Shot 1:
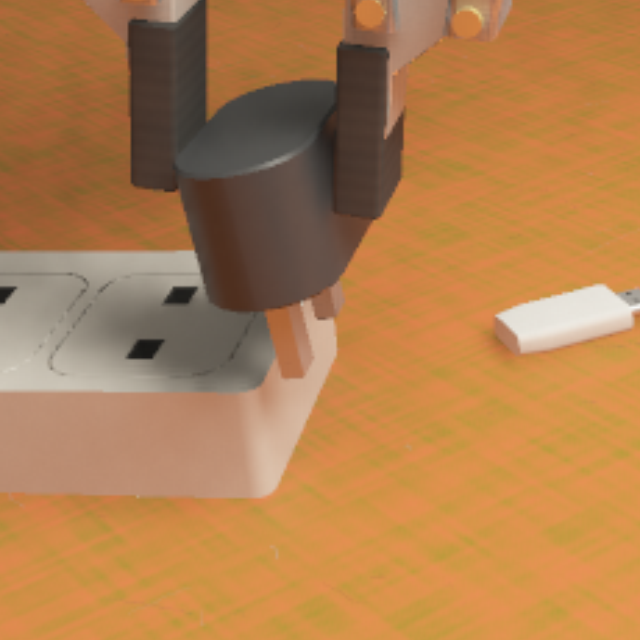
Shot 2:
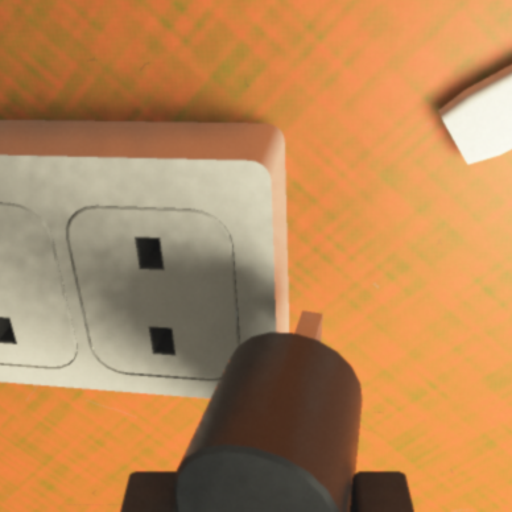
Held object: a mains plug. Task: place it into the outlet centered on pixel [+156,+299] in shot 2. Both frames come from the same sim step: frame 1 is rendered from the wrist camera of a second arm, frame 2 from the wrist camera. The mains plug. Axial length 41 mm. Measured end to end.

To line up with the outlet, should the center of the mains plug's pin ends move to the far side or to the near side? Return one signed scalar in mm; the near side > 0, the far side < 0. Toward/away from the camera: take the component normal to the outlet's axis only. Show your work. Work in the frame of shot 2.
Shot 2: leading end at (310, 366), outlet at (156, 299)
Shot 1: leading end at (315, 340), outlet at (163, 321)
Let g be the gap along the axis, d the offset away from shot 2's camera, and s the offset to the right in shot 2
s ≈ 34.5 mm
In shot 2 it looks -1.8 mm out along the axis: 0.65 g + 0.74 d - 0.16 s = -1.8
In shot 1 it looks -7.5 mm out along the axis: 0.9 g - 0.34 d - 0.26 s = -7.5
Solving: g = 2.7 mm, d = 2.7 mm
Answer: +2.7
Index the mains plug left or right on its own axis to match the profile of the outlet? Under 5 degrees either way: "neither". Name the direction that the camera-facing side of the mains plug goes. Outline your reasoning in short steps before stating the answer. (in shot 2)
Across its leading end, its midline runs from (301, 364) to (320, 368)
Matched to the outlet, that would run from (301, 364) to (320, 367)
So it's rolled about 2° right
Answer: neither
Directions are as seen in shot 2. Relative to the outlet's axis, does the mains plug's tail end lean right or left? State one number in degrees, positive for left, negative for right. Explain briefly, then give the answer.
Leading end at (310, 366)
30 mm back along its center line: (273, 494)
If it were straight, that would be at (296, 498)
The difference has a component of 21.8 px left
At about 6.3 px/mm, that's 21.8 / 6.3 = 3.5 mm
Its tail end leans asin(3.5 / 30) = 7° that way, so its leading end points right
Answer: +7
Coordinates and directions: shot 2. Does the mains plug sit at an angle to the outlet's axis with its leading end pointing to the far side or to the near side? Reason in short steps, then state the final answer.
If it were straight, the mains plug would be seen about 42° from end-on
It's seen about 43° from end-on
Its tail end leans 43 - 42 = 1° to the far side, so its leading end points to the near side
Answer: Near side
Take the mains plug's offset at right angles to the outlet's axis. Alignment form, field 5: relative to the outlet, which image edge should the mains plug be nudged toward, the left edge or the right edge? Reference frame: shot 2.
Left edge
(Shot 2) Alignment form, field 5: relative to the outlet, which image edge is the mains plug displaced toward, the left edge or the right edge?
Right edge
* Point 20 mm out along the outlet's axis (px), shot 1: (148, 222)
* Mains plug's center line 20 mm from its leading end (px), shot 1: (289, 236)
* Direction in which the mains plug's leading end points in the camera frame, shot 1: [0.21, 0.91, 0.35]
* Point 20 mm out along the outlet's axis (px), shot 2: (120, 366)
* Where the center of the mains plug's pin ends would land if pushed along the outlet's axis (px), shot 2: (311, 357)
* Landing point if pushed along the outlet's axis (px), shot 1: (317, 355)
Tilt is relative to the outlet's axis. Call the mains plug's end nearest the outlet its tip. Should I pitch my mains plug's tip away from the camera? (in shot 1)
Yes.
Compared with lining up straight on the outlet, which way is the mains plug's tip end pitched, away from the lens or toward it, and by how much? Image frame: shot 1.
Toward the lens, 2°
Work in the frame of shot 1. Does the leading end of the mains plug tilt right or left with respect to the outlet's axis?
Right
